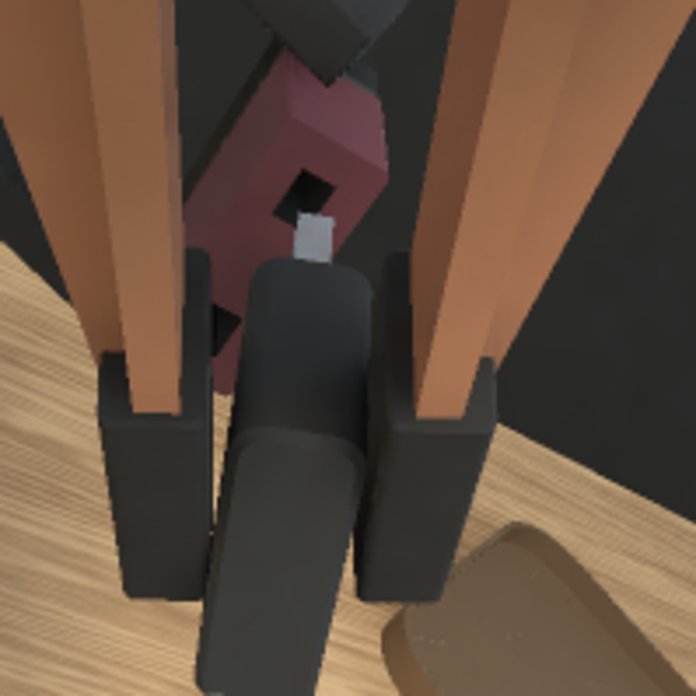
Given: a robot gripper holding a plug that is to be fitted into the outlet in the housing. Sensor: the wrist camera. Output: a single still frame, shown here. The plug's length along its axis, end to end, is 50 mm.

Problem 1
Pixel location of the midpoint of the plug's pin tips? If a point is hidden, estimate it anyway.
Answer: (297, 318)
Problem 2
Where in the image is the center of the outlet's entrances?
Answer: (256, 267)
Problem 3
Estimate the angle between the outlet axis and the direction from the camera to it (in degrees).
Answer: 33
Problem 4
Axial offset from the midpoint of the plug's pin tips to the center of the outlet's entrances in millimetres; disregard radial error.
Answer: 12 mm
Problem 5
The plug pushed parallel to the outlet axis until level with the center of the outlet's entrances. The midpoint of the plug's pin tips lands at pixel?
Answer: (296, 264)
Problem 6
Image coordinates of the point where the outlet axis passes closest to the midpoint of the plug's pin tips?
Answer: (257, 321)
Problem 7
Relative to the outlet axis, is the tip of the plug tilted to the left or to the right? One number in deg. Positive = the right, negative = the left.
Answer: +4
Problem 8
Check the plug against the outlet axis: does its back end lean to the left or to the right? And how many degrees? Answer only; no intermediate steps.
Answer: 4° left
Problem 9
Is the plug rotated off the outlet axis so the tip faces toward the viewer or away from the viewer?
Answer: away
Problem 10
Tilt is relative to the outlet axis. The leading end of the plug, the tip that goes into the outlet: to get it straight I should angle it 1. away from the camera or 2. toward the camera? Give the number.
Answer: 2
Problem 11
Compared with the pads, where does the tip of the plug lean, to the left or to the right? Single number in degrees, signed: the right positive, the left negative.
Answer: +4
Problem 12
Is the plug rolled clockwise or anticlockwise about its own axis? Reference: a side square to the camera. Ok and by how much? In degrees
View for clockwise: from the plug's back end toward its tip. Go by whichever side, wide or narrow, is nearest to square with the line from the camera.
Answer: 4° clockwise
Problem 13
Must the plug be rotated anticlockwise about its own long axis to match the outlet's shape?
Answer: no
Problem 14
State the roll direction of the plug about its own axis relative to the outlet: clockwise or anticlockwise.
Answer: anticlockwise
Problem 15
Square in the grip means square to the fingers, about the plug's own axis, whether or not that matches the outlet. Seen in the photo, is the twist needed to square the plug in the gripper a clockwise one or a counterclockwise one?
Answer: It's a counterclockwise twist.
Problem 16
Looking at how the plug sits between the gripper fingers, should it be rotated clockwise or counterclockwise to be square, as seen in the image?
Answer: Counterclockwise
